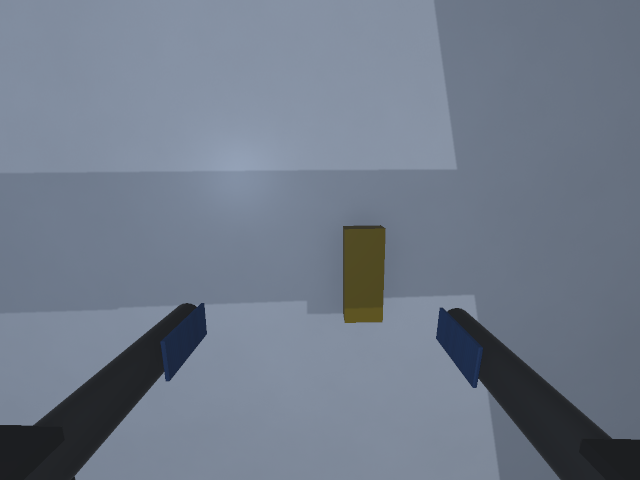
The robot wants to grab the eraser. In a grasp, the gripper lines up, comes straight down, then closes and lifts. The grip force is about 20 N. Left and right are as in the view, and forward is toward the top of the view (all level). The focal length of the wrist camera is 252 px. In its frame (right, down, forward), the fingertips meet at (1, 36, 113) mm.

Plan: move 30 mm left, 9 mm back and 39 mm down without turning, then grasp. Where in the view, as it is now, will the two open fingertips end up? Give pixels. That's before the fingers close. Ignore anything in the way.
(187, 298) and (358, 301)

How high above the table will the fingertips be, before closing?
5 mm

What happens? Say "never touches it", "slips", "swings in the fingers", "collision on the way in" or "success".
collision on the way in

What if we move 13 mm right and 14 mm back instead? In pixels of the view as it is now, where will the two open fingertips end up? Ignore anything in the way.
(235, 345) and (462, 350)

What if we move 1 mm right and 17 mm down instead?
(222, 301) and (424, 305)

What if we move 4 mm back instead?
(206, 326) and (436, 330)

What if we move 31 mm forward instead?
(199, 251) and (444, 255)

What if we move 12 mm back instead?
(208, 341) and (435, 346)

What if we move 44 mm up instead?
(135, 397) and (507, 405)

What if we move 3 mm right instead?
(211, 318) and (443, 322)
